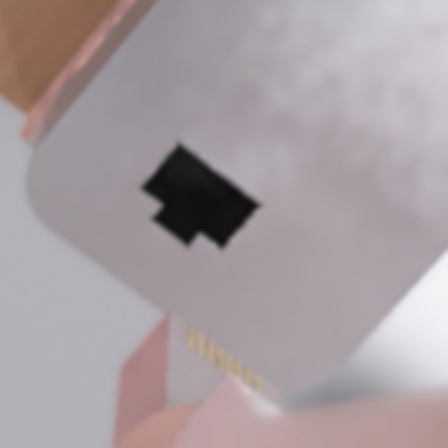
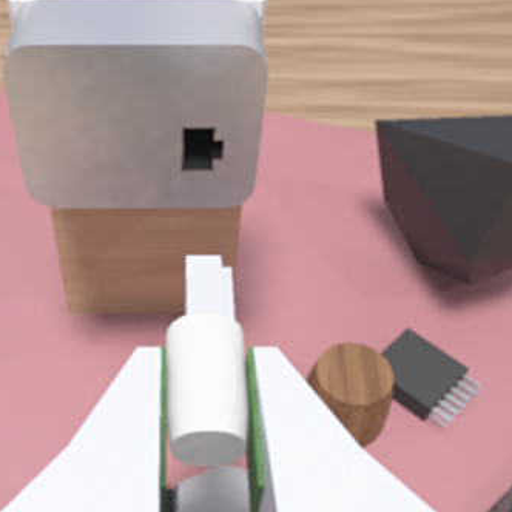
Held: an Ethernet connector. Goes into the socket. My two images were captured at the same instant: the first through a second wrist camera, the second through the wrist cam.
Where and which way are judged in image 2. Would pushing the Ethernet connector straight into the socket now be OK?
Yes. It's lined up and straight, so slide it straight in.
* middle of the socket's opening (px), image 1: (200, 196)
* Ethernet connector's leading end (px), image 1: (199, 376)
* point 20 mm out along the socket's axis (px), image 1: (201, 275)
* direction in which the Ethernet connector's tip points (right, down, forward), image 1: [0.00, -0.23, 0.97]
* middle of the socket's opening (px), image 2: (198, 149)
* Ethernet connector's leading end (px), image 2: (202, 275)
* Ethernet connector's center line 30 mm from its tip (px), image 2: (206, 401)
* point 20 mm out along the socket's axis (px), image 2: (200, 209)
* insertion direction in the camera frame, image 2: [0.00, -0.79, 0.61]
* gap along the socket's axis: 38.8 mm
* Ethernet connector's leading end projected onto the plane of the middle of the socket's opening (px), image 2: (198, 150)
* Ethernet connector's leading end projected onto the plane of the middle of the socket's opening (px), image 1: (199, 195)
